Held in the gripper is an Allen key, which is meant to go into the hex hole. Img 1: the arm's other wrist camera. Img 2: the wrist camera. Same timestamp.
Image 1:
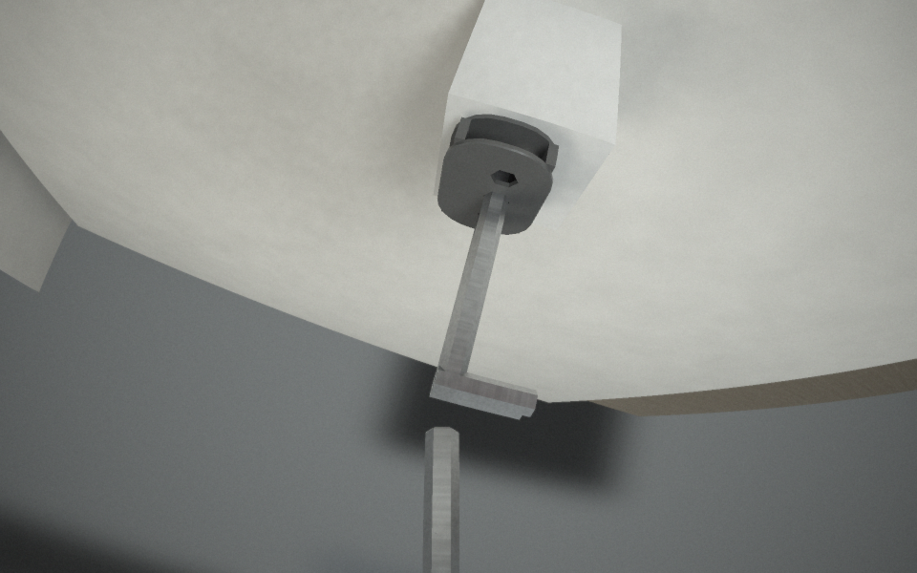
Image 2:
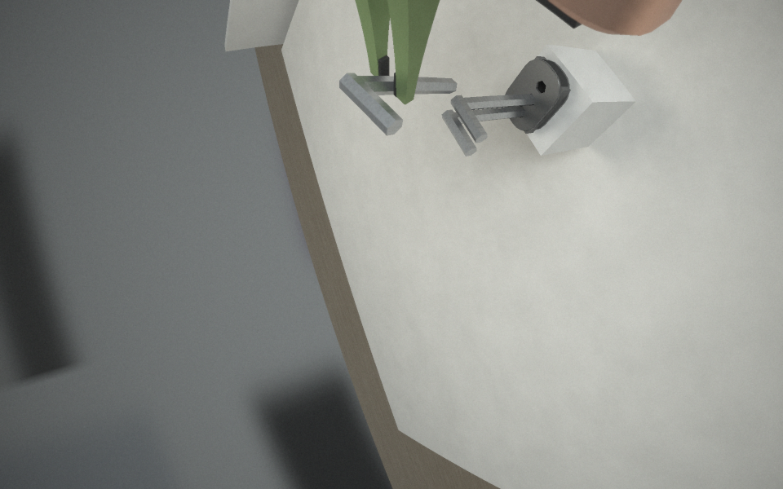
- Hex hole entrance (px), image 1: (504, 178)
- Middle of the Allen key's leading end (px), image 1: (442, 431)
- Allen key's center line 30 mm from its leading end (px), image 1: (441, 554)
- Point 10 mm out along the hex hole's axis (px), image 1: (497, 206)
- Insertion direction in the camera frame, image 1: [0.24, -0.90, 0.35]
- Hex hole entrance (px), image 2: (540, 87)
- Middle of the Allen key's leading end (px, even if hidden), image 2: (451, 86)
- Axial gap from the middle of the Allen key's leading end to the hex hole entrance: 75.9 mm
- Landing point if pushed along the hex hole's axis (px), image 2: (544, 83)
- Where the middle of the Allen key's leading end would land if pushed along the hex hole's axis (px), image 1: (507, 172)
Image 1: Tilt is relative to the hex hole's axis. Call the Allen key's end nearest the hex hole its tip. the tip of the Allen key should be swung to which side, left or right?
right
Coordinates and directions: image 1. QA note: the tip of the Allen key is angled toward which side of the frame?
Left
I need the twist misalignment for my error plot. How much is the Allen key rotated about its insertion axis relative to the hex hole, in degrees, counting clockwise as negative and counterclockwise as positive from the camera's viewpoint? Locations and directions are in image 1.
7°
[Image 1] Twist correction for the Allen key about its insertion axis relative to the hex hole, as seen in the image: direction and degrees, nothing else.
clockwise 7°
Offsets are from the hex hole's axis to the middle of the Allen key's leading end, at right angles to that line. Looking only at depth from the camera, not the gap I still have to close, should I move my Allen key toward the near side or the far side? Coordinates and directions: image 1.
Toward the far side.
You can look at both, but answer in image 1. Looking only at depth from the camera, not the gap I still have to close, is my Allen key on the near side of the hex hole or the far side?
It's on the near side.
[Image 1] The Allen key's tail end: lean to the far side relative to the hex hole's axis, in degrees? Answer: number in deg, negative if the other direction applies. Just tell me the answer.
-16
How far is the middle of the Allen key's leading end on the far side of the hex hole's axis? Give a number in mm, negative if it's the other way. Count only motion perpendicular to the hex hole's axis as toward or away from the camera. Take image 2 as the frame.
-3.0
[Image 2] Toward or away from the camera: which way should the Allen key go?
Away from the camera
